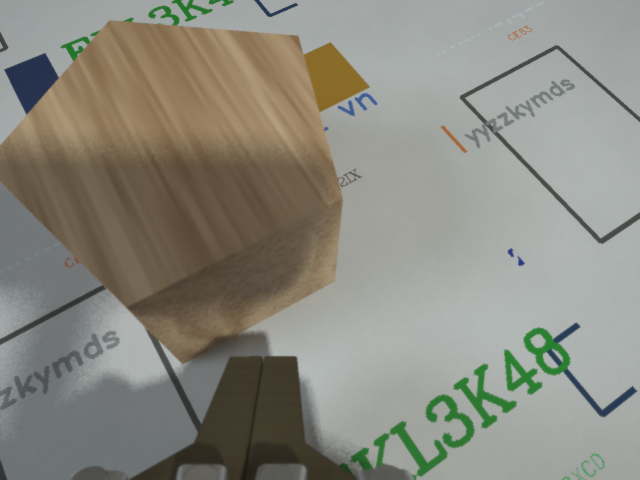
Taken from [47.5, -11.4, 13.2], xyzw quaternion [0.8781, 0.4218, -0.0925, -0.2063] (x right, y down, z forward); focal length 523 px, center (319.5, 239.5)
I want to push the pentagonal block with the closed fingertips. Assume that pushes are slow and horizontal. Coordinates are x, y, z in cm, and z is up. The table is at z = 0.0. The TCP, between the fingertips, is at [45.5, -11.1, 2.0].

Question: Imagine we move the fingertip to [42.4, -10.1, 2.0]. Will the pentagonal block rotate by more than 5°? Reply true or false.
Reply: false
